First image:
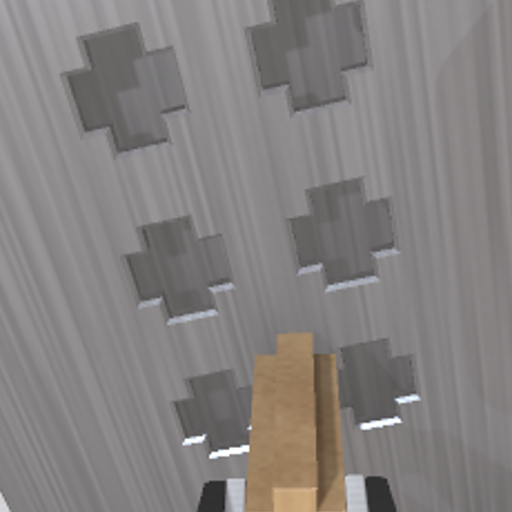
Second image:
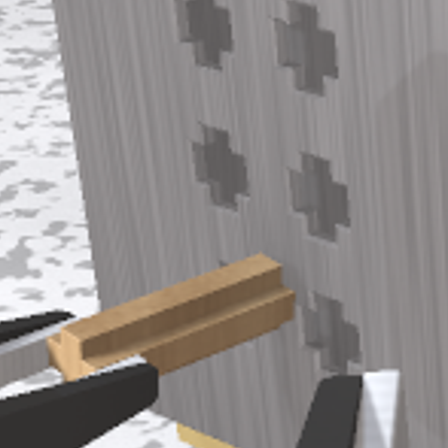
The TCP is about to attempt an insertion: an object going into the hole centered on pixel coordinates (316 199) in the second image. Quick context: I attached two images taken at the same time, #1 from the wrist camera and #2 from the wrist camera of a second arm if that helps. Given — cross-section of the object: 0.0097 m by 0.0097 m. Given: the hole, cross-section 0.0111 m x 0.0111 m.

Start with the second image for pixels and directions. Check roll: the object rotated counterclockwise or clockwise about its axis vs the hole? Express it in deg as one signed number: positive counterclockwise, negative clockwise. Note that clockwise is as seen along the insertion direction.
-11
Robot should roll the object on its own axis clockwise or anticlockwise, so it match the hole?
anticlockwise
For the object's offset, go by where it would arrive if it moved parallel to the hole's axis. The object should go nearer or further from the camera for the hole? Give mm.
Nearer, 13.9 mm.
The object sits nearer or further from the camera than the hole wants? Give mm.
Further, 13.9 mm.
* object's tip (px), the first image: [295, 369]
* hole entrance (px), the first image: [343, 236]
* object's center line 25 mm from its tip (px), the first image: [296, 485]
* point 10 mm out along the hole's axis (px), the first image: [348, 271]
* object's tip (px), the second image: [271, 290]
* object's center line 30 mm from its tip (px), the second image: [89, 361]
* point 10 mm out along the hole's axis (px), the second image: [258, 220]
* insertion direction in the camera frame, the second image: [0.65, -0.40, 0.65]
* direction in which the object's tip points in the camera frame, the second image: [0.66, -0.39, 0.65]
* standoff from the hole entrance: 1.9 mm
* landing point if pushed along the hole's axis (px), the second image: [282, 286]
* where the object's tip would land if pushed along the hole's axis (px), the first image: [295, 361]
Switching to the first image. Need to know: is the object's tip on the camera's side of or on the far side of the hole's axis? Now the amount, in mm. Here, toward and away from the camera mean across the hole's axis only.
far side, 15.1 mm
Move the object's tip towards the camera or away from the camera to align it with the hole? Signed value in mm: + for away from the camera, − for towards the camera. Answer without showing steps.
-15.1
